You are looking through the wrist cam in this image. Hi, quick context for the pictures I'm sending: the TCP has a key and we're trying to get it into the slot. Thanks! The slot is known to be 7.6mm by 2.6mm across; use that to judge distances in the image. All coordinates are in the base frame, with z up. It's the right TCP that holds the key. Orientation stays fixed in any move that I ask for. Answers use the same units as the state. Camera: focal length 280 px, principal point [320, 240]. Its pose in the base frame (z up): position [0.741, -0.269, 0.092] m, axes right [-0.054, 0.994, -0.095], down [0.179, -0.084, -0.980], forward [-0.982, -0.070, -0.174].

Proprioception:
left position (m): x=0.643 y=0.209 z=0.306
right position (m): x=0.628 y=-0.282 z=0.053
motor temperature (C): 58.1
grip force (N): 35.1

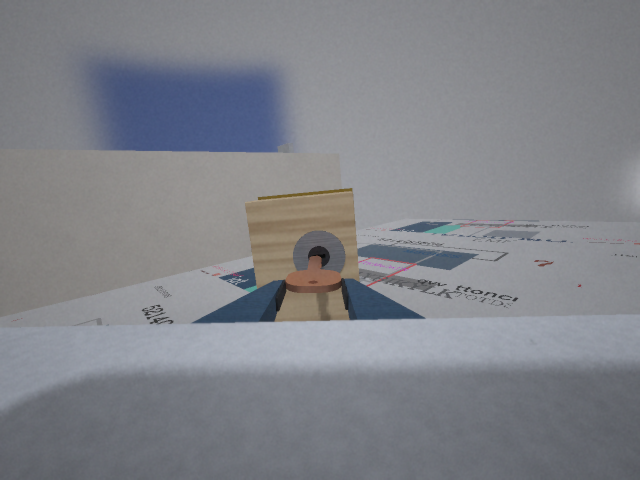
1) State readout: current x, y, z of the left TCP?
x=0.643 y=0.209 z=0.306
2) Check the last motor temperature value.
58.1 C
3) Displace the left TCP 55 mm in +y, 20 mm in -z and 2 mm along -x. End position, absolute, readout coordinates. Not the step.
x=0.641 y=0.264 z=0.286
